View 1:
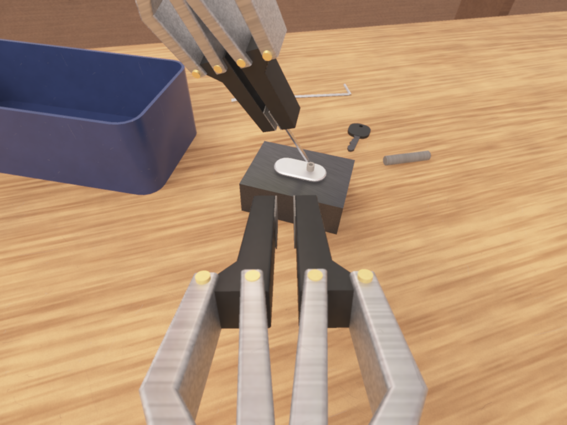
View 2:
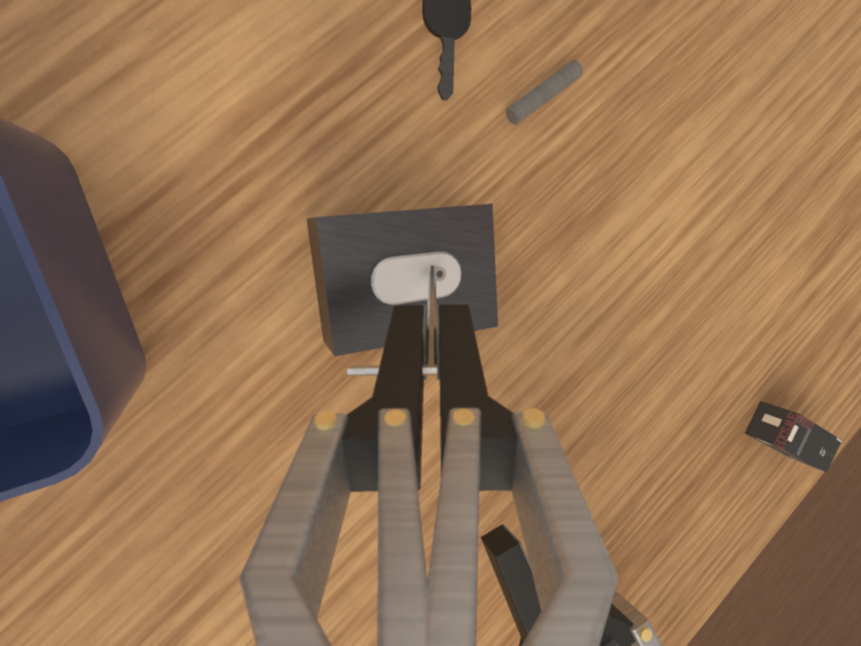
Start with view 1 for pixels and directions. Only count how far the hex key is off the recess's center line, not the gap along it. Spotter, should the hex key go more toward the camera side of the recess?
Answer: Yes

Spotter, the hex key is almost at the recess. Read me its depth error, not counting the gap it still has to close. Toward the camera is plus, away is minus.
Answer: -3 mm

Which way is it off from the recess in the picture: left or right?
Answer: Left

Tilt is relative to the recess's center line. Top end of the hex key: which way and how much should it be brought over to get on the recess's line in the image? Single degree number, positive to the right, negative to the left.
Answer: 26°

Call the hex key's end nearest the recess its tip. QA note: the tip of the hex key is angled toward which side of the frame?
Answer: Right

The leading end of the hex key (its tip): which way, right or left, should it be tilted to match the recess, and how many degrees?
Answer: Left, 26°

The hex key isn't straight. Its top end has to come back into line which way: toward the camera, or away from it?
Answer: away
